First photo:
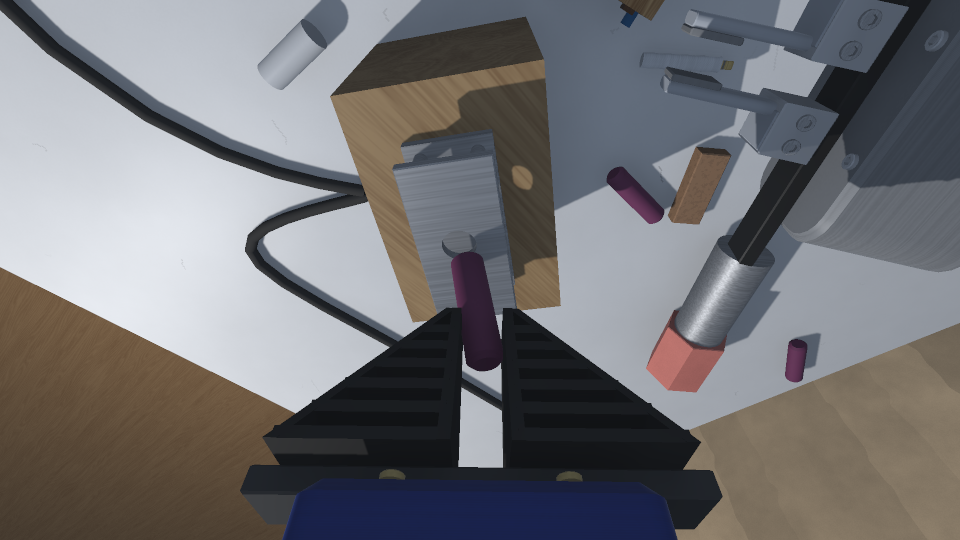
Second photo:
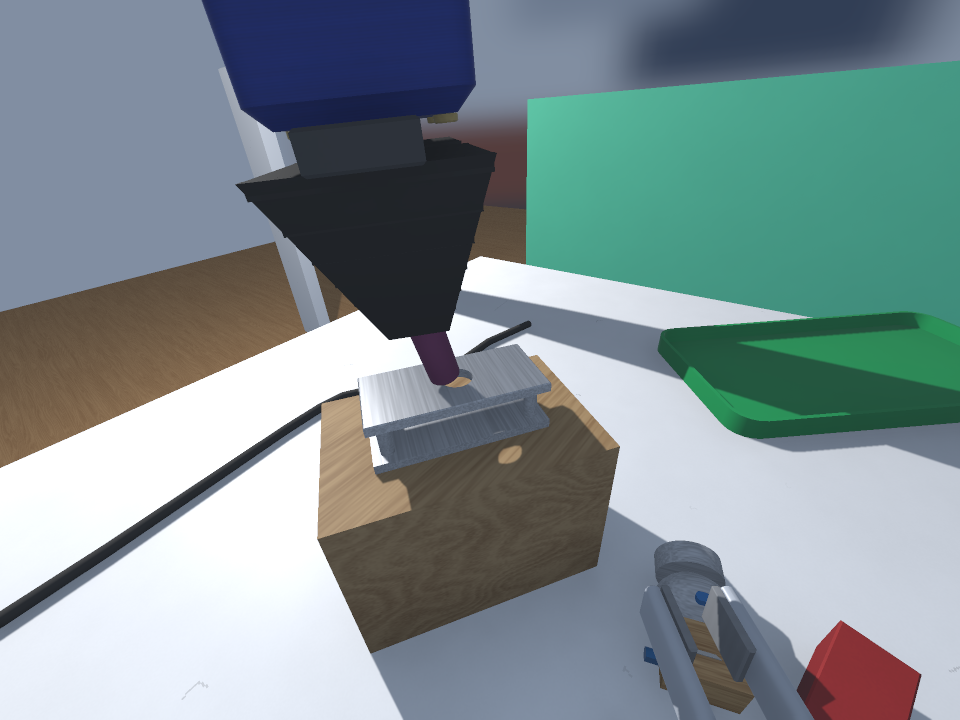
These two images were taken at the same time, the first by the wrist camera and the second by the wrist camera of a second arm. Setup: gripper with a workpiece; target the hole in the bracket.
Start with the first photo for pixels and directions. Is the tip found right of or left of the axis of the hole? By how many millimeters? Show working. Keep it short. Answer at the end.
Tip at [466, 259], hole at [459, 245]
Gap along the axis ≈ 2.7 mm
Pushed straight in, it lands at [466, 254]
Its miss has a component of 8.2 px right
Scale that way ≈ 2.93 px/mm
Offset = 8.2 / 2.93 = 2.8 mm
So: 2.8 mm right

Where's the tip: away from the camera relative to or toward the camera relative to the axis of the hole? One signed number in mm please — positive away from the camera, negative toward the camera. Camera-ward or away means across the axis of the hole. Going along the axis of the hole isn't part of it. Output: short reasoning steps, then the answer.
The first photo: tip at [466, 259], hole at [459, 245]
The second photo: tip at [445, 376], hole at [456, 377]
Let g be the gap along the axis, d the offset away from the first photo's camera, and s the offset to the right in the first photo
s ≈ 2.8 mm
In the first photo it looks 4.6 mm out along the axis: 0.58 g + 0.81 d - 0.01 s = 4.6
In the second photo it looks 0.8 mm out along the axis: 0.83 g + 0.02 d - 0.56 s = 0.8
Solving: g = 2.8 mm, d = 3.7 mm
So: +3.7

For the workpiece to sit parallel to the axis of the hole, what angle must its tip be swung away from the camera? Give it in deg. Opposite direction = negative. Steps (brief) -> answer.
Tip at [466, 259]
30 mm back along its center line: [480, 334]
If it were straight, that would be at [462, 323]
The difference has a component of 13.0 px away from the camera
At about 2.41 px/mm, that's 13.0 / 2.41 = 5.4 mm
Its tail end leans asin(5.4 / 30) = 10° that way, so its tip points toward the camera
So: +10

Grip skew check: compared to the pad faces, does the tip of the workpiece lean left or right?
Left
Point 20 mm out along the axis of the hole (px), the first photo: [456, 283]
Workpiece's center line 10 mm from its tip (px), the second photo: [437, 356]
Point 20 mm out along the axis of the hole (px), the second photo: [451, 329]
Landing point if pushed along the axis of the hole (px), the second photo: [446, 383]
